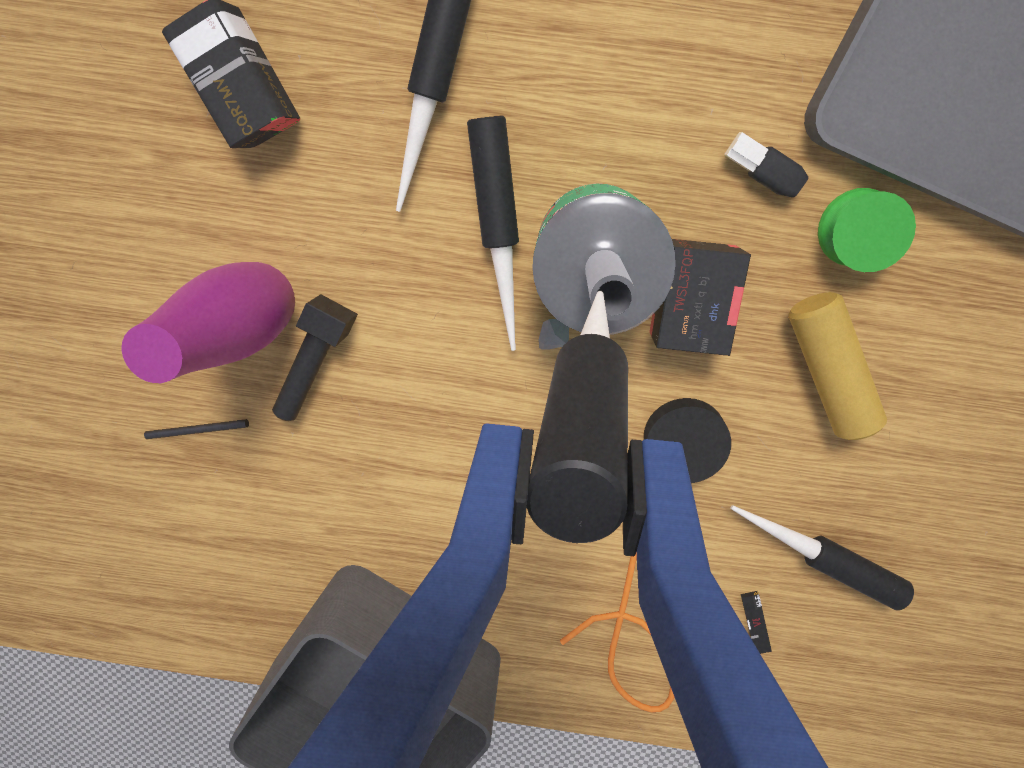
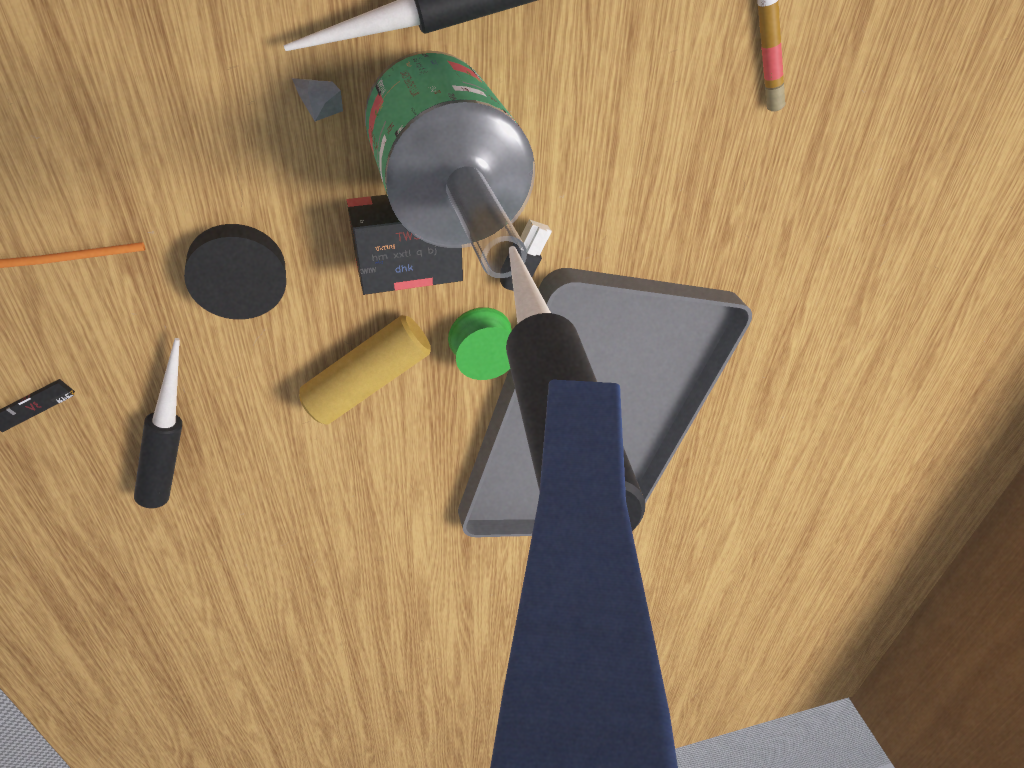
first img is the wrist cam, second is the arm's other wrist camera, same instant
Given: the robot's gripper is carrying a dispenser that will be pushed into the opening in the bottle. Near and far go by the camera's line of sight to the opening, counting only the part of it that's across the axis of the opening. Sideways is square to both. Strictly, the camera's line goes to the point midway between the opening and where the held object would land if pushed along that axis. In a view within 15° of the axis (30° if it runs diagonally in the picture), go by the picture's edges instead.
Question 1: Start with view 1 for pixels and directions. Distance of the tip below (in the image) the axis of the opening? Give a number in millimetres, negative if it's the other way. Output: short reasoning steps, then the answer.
Tip at [599, 294], opening at [613, 298]
Gap along the axis ≈ 4.1 mm
Pushed straight in, it lands at [599, 291]
Its miss has a component of 6.0 px toward the top of the picture
Scale that way ≈ 2.99 px/mm
Offset = 6.0 / 2.99 = 2.0 mm
=> -2.0

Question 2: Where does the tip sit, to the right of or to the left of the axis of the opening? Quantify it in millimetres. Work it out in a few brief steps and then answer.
Tip at [599, 294], opening at [613, 298]
Gap along the axis ≈ 4.1 mm
Pushed straight in, it lands at [599, 291]
Its miss has a component of 14.6 px to the left
Scale that way ≈ 3.05 px/mm
Offset = 14.6 / 3.05 = 4.8 mm
=> left, 4.8 mm

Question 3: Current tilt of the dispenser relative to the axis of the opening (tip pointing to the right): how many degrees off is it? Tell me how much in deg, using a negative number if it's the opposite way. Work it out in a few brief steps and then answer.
Tip at [599, 294]
50 mm back along its center line: [592, 358]
If it were straight, that would be at [609, 335]
The difference has a component of 16.1 px to the left
At about 3.89 px/mm, that's 16.1 / 3.89 = 4.1 mm
Its tail end leans asin(4.1 / 50) = 5° that way, so its tip points to the right
=> 5

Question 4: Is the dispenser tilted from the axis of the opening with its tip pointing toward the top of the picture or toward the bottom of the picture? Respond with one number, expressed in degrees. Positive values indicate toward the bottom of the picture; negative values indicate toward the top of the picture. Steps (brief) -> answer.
Tip at [599, 294]
50 mm back along its center line: [592, 358]
If it were straight, that would be at [609, 335]
The difference has a component of 24.4 px toward the bottom of the picture
At about 3.72 px/mm, that's 24.4 / 3.72 = 6.6 mm
Its tail end leans asin(6.6 / 50) = 8° that way, so its tip points toward the top of the picture
=> -8

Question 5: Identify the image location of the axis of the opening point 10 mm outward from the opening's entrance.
[615, 304]

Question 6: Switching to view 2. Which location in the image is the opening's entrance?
[504, 257]

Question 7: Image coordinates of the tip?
[512, 249]

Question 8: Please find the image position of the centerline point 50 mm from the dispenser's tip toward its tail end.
[539, 333]

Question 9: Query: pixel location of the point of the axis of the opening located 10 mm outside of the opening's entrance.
[512, 273]

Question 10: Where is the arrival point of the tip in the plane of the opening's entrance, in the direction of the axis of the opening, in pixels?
[508, 243]

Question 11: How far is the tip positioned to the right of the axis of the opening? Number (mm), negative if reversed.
3.5

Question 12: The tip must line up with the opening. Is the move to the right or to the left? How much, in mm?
left, 3.5 mm

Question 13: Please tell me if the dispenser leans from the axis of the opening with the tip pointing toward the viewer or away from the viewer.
away

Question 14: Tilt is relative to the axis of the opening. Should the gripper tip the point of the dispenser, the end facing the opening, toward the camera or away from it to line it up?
Toward the camera

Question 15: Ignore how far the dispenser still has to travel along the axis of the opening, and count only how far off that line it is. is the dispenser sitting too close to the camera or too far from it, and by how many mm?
too close to the camera, 3.8 mm

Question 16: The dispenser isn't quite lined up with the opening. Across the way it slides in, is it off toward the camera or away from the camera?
toward
